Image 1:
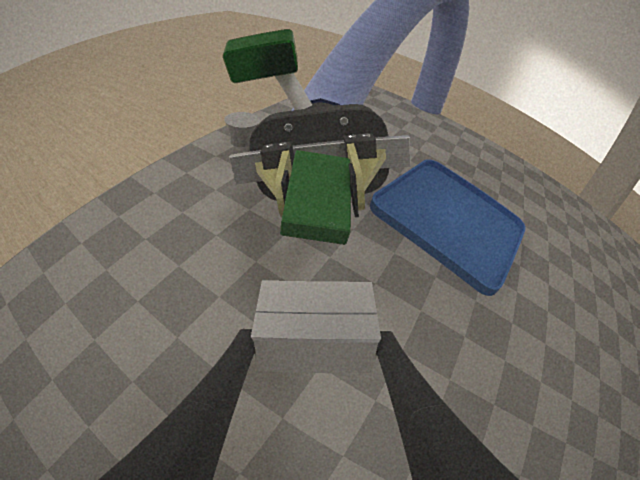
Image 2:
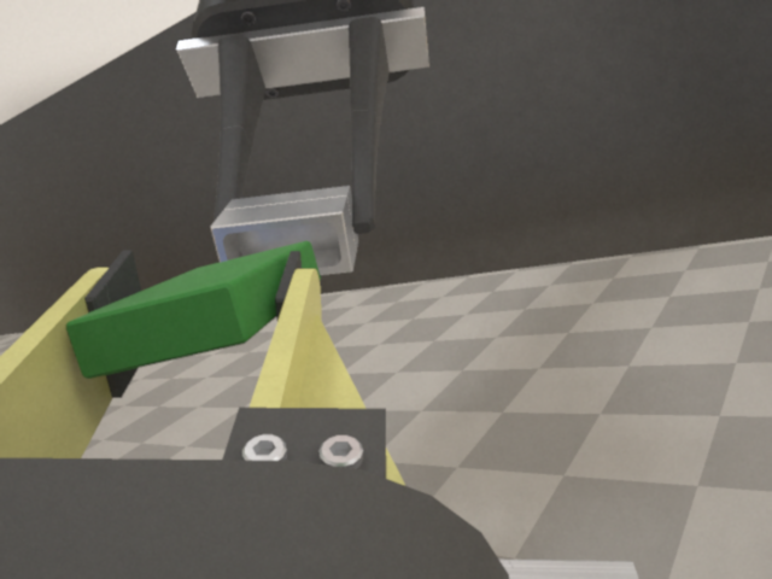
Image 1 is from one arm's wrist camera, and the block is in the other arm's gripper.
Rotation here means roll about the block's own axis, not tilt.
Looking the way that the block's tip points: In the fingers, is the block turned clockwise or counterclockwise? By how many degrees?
Counterclockwise, 15 degrees
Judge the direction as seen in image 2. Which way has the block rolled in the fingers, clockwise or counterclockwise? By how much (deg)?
Counterclockwise, 15 degrees
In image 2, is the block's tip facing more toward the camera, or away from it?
Away
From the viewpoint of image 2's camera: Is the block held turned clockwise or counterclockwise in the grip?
Counterclockwise
